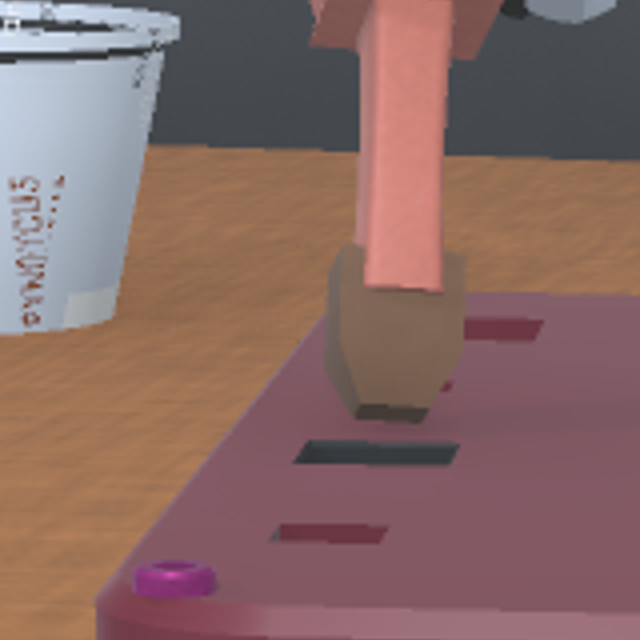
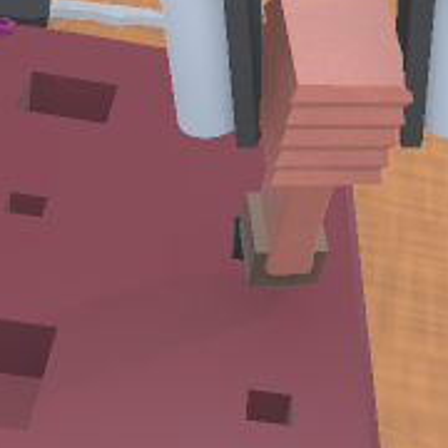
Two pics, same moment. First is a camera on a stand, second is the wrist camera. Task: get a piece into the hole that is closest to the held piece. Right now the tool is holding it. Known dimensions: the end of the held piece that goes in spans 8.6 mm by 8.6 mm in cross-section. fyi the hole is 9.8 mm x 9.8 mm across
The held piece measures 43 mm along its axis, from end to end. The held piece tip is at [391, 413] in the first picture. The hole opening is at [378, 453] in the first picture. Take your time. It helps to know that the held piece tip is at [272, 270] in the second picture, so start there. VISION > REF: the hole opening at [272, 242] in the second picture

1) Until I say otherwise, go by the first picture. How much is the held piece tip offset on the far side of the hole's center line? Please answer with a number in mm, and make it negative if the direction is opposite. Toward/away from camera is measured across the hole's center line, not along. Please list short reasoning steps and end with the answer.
The first picture: lower end at [391, 413], hole at [378, 453]
The second picture: lower end at [272, 270], hole at [272, 242]
Let g be the gap along the axis, d the offset away from the first picture's camera, and s the offset to the right in the first picture
s ≈ 0.9 mm
In the first picture it looks 2.7 mm out along the axis: 0.99 g + 0.15 d = 2.7
In the second picture it looks -3.5 mm out along the axis: 0.85 g - 0.52 d - 0.1 s = -3.5
Solving: g = 1.4 mm, d = 8.8 mm
Answer: 8.8
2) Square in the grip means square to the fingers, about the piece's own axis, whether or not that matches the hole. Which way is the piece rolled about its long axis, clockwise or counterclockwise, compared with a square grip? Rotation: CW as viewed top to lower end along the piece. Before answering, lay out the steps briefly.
Across its lower end, its midline runs from [356, 410] to [425, 416]
Square in the fingers, that would run from [356, 412] to [425, 414]
So it's rolled about 10° counterclockwise
Answer: Counterclockwise
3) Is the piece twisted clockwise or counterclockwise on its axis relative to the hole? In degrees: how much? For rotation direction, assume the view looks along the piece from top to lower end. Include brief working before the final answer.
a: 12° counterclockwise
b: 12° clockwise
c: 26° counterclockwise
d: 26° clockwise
Across its lower end, its midline runs from [356, 410] to [425, 416]
Matched to the hole, that would run from [356, 412] to [425, 414]
So it's rolled about 12° counterclockwise
Answer: a
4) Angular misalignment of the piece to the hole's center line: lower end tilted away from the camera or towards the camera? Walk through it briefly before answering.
If it were straight, the piece would be seen about 82° from end-on
It's seen about 103° from end-on
Its top leans 103 - 82 = 21° away from the camera, so its lower end points towards the camera
Answer: Towards
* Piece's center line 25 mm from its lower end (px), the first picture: [404, 63]
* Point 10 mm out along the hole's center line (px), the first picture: [377, 305]
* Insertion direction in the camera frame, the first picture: [-0.02, 0.97, 0.24]
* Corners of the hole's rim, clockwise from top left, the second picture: [237, 217], [308, 228], [309, 268], [234, 257]
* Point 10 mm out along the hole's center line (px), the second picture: [286, 177]
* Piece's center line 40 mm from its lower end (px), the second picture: [336, 48]
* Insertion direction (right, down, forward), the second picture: [-0.19, 0.88, 0.44]
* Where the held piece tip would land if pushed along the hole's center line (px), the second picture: [270, 280]
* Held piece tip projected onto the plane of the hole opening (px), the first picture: [391, 433]
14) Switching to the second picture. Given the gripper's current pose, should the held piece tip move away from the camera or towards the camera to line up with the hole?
Away
